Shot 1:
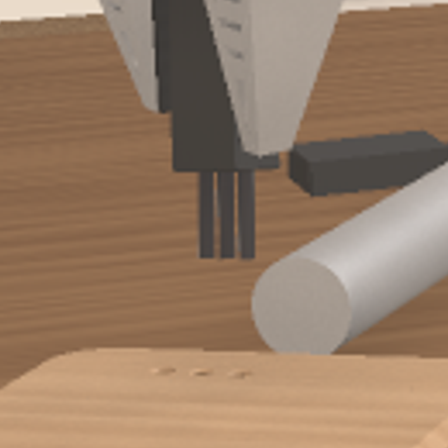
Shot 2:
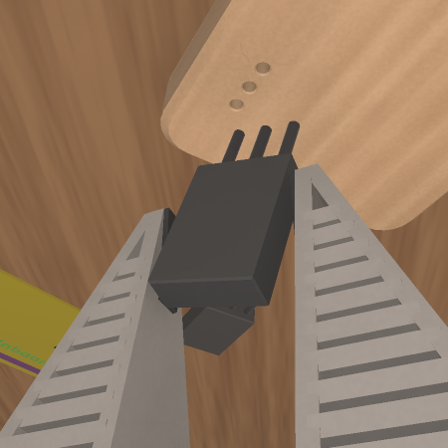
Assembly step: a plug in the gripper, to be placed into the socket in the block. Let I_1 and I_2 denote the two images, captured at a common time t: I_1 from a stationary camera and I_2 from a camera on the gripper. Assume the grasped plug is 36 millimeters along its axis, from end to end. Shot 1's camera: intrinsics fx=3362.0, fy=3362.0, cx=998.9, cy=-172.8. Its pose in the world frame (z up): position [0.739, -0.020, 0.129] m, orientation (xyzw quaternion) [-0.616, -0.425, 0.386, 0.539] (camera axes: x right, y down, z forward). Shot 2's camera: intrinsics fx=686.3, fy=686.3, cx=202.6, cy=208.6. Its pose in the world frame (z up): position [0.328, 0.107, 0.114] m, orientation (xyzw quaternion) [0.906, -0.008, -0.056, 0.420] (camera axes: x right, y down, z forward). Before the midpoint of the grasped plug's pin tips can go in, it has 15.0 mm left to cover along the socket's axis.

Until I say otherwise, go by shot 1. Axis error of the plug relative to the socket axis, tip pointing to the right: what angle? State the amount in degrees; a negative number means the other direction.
-2
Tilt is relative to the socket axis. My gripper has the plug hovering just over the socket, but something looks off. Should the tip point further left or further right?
Further right.
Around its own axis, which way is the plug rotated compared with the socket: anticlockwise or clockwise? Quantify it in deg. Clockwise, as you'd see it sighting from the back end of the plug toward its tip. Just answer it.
39° clockwise
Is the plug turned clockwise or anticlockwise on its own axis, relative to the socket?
clockwise
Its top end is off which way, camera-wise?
Away from the camera.
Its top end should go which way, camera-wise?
Toward the camera.
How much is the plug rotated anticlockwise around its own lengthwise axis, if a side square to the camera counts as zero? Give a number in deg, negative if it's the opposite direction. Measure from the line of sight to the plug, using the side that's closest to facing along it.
+28
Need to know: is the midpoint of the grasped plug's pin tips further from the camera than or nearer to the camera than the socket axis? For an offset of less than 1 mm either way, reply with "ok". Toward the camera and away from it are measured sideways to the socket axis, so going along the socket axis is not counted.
nearer
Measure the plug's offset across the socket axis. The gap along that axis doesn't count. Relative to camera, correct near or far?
Far
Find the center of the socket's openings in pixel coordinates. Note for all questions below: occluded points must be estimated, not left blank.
[201, 372]
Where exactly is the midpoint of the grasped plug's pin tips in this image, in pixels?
[227, 258]
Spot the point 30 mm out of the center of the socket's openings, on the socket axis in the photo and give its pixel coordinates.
[190, 135]
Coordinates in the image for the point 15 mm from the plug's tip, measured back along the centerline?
[224, 136]
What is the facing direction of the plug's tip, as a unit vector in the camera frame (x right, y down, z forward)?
[0.04, 1.00, -0.08]
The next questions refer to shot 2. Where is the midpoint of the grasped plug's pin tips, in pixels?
[266, 129]
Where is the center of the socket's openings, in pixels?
[249, 87]
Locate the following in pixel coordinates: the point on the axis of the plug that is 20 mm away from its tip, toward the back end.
[235, 213]
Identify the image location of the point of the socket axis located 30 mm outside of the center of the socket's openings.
[239, 209]
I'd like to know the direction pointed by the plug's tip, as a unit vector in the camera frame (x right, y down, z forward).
[0.29, -0.71, 0.64]
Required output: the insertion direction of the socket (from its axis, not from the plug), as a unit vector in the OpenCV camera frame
[0.09, -0.76, 0.64]
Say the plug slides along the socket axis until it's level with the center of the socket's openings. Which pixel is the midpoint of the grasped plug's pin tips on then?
[269, 73]
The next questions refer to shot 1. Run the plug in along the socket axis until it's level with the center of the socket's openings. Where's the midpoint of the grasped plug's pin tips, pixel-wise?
[232, 376]
